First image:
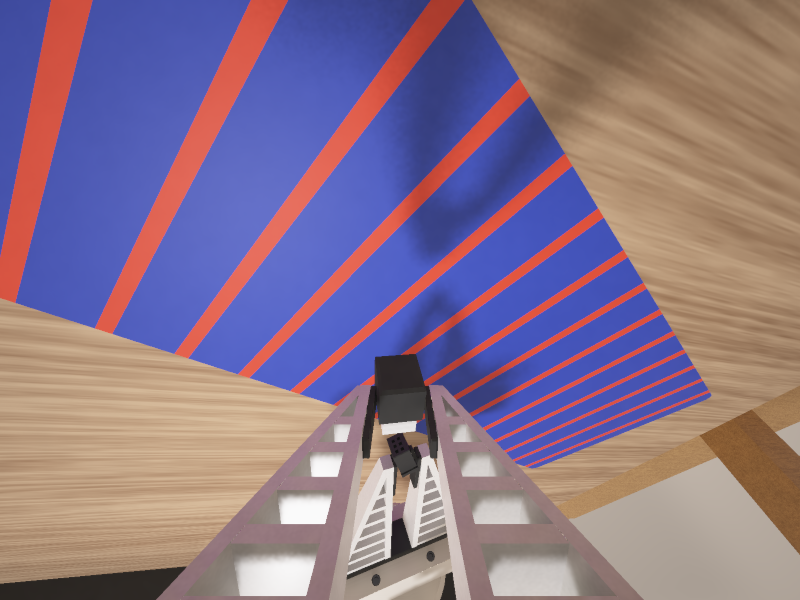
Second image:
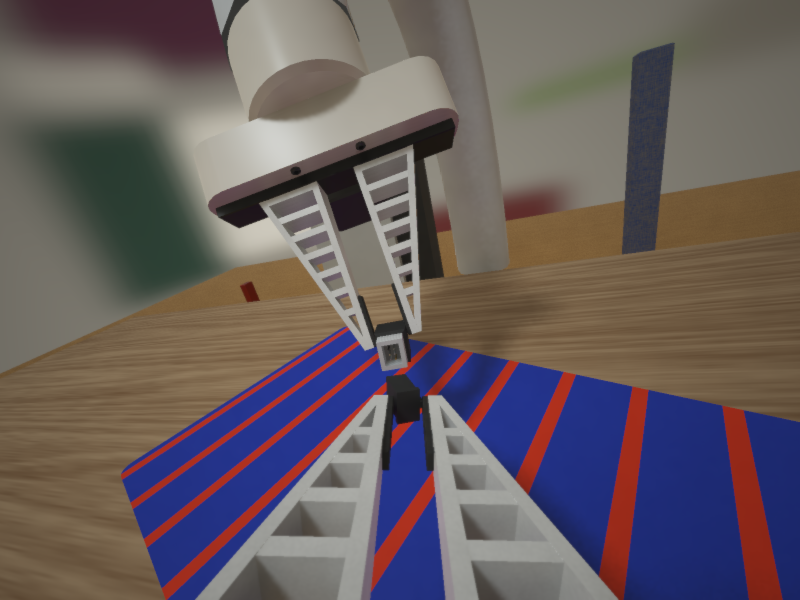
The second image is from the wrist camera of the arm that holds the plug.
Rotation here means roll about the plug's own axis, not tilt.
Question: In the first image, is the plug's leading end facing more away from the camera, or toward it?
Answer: Toward
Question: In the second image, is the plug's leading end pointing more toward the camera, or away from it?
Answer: Away
